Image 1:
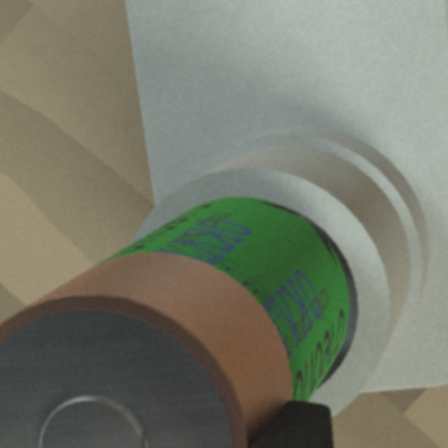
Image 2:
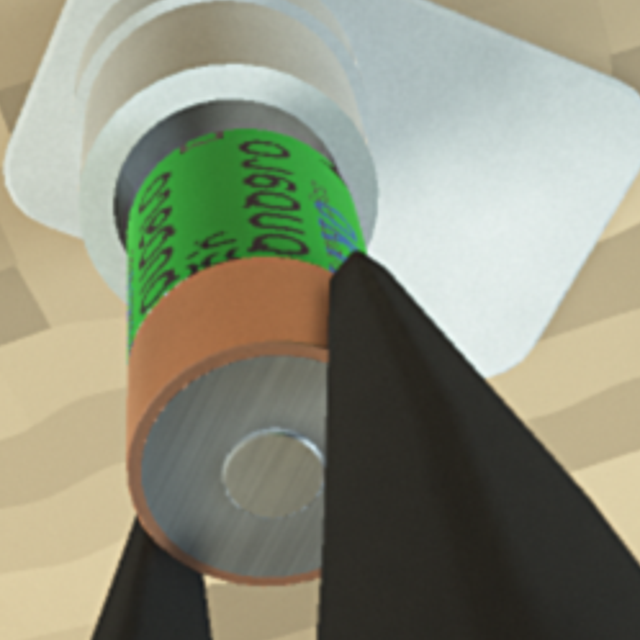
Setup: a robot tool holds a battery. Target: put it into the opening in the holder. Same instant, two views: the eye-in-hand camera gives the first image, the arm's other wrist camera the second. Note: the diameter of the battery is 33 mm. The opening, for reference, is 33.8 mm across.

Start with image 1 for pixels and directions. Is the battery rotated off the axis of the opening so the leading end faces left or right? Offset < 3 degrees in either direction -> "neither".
neither
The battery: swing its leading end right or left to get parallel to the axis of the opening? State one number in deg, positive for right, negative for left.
0
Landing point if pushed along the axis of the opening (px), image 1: (254, 291)
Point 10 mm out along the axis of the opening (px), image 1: (237, 321)
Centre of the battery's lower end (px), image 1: (243, 302)
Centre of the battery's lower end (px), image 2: (242, 234)
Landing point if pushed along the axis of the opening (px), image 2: (240, 214)
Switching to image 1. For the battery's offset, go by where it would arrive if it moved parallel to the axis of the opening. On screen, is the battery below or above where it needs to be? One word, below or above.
above
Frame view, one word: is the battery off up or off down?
up
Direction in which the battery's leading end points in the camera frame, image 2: [-0.03, -0.48, 0.88]
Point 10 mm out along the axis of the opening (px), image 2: (231, 236)
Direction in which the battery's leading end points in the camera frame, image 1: [0.12, -0.12, 0.99]
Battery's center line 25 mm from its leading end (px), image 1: (196, 348)
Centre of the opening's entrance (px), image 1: (253, 304)
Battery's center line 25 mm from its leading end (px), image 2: (253, 317)
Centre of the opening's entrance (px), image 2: (228, 206)
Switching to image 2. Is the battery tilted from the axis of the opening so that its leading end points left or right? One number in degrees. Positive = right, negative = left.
0
